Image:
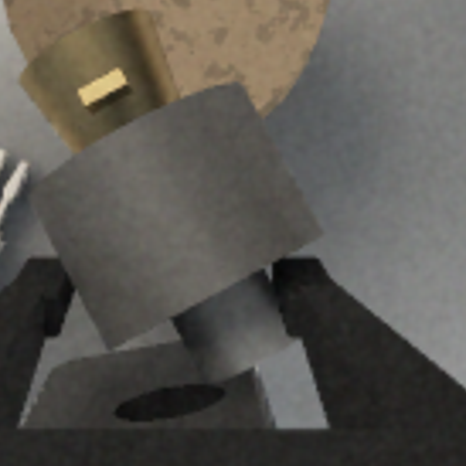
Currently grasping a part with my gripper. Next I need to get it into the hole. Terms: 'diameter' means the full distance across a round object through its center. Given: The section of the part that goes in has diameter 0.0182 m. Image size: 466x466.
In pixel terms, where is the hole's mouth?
[169, 402]

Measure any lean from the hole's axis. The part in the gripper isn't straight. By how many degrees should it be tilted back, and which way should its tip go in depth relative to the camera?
11°, tip away from the camera

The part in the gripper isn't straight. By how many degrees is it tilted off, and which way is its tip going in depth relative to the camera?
11°, tip toward the camera

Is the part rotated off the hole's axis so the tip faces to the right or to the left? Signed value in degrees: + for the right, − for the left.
18

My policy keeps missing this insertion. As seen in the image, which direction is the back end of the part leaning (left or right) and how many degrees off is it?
Left, 18 degrees

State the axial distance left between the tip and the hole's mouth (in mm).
4.1 mm

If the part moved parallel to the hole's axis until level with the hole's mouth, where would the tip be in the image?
[258, 384]

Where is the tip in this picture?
[253, 361]

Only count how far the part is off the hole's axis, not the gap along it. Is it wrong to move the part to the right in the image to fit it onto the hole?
Yes

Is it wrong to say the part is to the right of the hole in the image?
No

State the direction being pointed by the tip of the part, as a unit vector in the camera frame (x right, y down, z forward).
[0.47, 0.88, -0.09]

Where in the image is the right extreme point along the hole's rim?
[225, 391]
